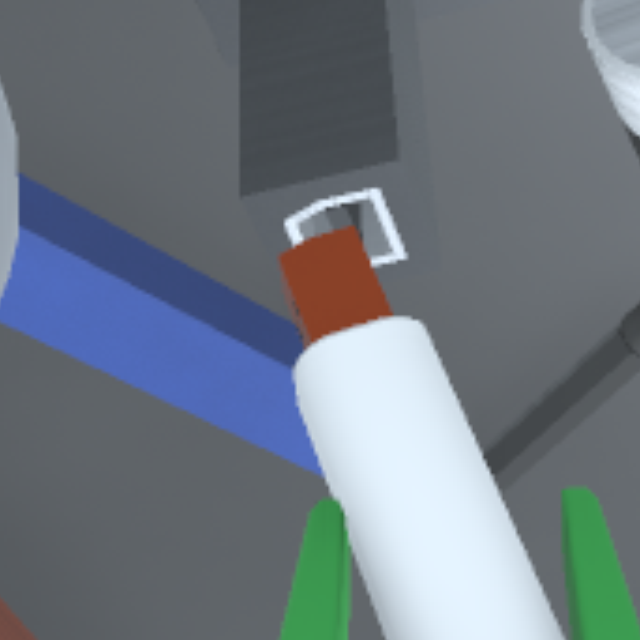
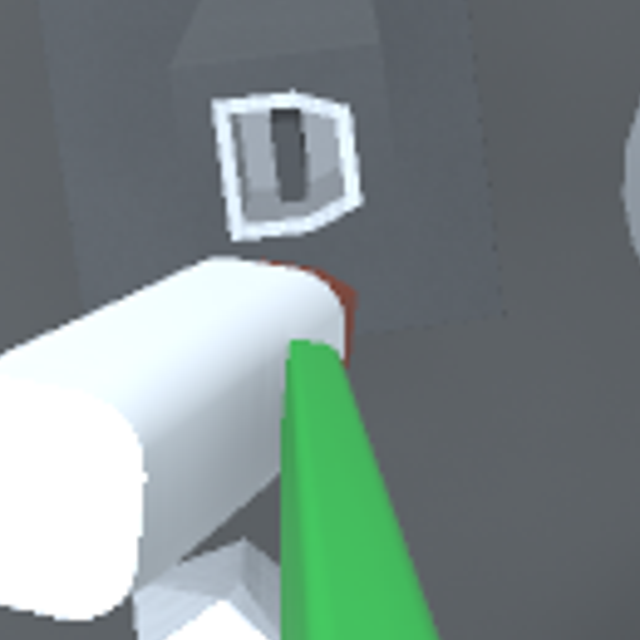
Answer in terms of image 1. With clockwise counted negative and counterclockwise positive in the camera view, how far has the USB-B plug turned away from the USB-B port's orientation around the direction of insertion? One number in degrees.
-13°
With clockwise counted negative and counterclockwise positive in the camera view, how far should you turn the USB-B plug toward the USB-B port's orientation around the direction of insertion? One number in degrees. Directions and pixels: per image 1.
+13°
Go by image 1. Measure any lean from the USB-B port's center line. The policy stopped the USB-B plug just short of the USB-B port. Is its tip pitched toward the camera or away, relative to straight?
Its tip is pitched toward the camera.
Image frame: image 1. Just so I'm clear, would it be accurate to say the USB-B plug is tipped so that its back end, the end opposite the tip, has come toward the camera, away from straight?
No
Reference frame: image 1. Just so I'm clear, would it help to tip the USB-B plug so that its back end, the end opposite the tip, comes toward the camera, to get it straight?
Yes
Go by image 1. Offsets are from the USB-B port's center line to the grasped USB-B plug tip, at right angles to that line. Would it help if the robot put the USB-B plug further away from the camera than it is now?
Yes
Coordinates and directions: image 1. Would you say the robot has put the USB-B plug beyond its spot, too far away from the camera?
No
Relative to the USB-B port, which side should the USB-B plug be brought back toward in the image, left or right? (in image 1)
Right
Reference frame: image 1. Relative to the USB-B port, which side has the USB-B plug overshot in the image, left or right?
Left
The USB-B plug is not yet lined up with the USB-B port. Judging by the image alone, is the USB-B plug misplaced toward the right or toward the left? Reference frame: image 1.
Toward the left
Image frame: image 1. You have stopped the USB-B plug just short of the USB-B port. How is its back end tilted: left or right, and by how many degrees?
Right, 16°
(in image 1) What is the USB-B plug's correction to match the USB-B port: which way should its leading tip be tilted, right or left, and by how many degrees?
Right, 16 degrees
